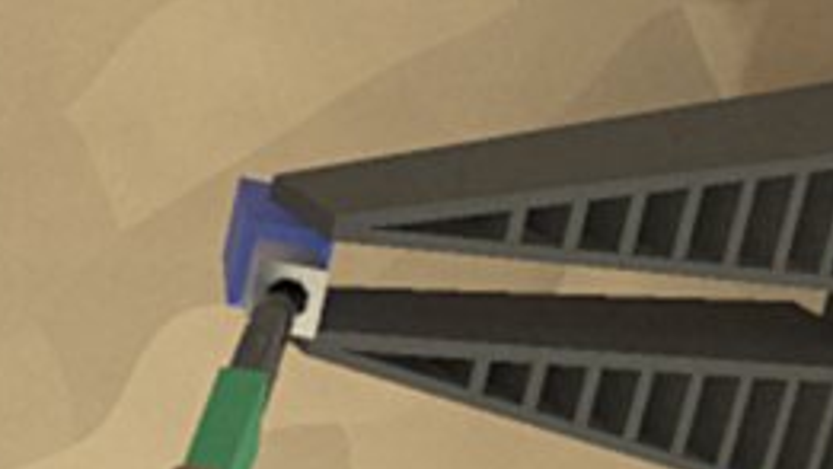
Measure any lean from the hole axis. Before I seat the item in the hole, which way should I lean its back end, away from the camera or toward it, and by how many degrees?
Toward the camera, by 2 degrees.
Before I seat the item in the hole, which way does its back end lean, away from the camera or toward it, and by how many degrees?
Away from the camera, by 2 degrees.
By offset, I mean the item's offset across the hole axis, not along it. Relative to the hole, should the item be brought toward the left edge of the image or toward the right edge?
It should be brought toward the right edge.
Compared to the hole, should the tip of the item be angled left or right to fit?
Left.
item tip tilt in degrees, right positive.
11
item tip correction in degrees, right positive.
-11
